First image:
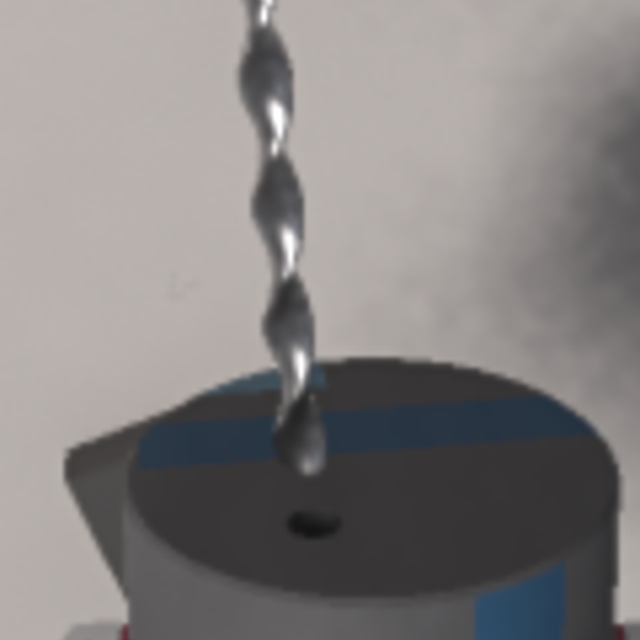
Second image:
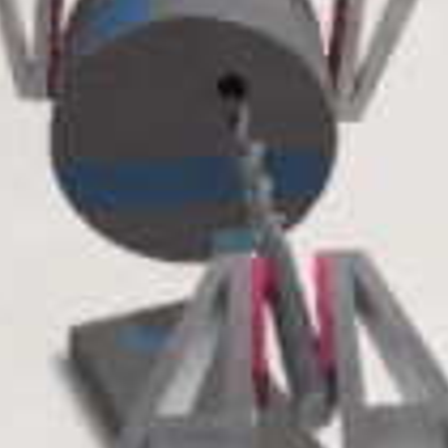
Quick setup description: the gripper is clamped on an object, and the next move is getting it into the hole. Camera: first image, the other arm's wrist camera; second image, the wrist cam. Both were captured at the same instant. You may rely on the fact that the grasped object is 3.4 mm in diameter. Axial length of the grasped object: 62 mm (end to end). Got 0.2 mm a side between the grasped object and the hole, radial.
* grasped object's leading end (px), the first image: (301, 463)
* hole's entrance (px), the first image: (314, 523)
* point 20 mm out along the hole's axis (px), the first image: (308, 243)
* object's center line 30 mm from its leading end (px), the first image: (261, 41)
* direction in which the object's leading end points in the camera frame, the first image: [0.06, 0.91, 0.41]
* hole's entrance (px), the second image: (231, 88)
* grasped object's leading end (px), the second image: (239, 109)
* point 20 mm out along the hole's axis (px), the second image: (237, 176)
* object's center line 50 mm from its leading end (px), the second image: (296, 339)
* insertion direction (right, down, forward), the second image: [-0.04, -0.36, 0.93]
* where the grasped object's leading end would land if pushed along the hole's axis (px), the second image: (238, 91)
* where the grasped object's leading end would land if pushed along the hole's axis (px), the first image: (302, 520)
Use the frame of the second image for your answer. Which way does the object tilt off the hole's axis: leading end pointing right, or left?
left
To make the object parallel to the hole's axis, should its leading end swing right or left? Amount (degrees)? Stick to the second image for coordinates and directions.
right, 4.0 degrees
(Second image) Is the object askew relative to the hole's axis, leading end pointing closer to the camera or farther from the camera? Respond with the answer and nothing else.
farther
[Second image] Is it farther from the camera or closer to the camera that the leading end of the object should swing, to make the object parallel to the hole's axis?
closer
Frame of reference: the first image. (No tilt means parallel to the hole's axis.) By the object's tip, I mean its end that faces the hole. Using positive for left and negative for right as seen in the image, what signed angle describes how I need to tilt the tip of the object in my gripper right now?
3.5°
